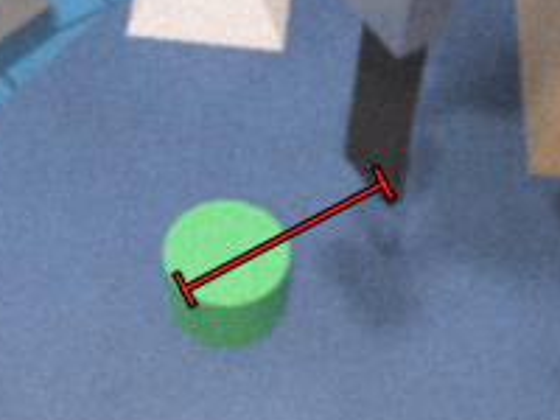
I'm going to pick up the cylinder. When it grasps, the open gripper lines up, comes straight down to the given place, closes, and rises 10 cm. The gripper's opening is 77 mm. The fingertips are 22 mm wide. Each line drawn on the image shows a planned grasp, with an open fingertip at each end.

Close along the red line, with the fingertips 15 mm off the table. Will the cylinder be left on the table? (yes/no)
yes
